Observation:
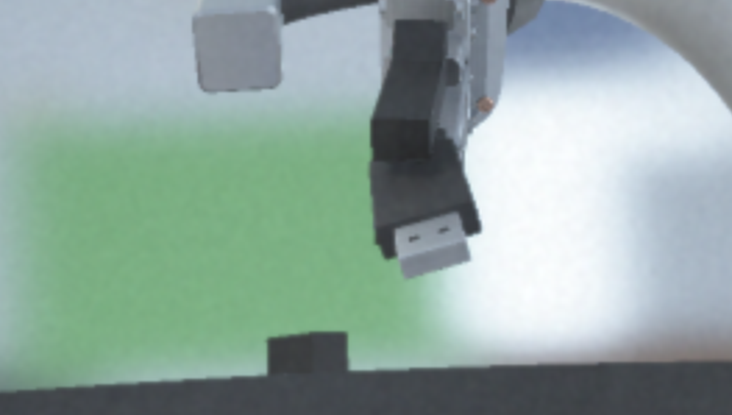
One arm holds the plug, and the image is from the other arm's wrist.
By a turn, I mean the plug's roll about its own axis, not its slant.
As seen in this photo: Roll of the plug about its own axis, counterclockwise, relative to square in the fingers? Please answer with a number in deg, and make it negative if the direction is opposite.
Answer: 15
